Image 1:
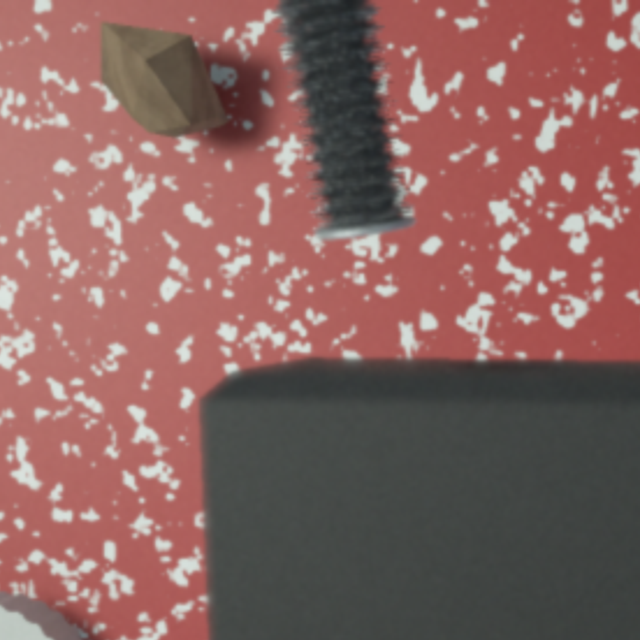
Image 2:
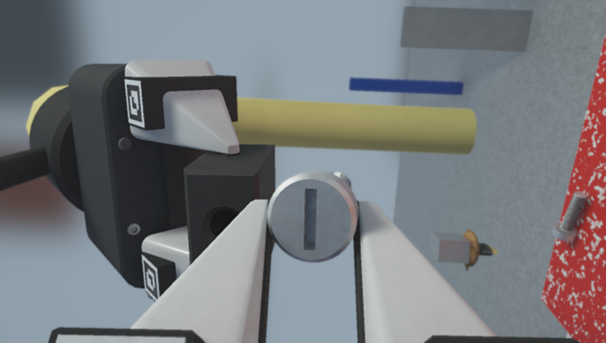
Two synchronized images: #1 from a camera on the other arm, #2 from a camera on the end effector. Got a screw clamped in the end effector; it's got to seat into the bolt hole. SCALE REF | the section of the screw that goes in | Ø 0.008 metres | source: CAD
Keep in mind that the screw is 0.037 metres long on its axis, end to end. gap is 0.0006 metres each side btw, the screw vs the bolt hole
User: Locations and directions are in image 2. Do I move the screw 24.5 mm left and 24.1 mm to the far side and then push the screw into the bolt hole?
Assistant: No. Swing the screw's rear end 10° right and 5° to the far side, pivoting on its tip. Then make that move, and slide it straight in.
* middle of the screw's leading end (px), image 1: [366, 232]
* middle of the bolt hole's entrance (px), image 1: [557, 365]
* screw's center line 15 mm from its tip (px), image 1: [328, 21]
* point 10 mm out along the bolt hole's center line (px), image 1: [558, 176]
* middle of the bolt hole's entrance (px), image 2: [224, 227]
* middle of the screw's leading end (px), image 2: [336, 187]
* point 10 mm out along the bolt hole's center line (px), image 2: [215, 242]
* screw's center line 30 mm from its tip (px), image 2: [316, 211]
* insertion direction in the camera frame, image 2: [0.06, -0.25, 0.97]
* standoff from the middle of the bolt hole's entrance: 8.6 mm
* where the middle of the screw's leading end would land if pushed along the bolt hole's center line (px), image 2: [335, 178]
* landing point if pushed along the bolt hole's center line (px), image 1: [368, 347]

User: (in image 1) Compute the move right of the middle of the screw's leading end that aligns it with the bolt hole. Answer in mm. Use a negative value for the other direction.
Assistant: 12.0
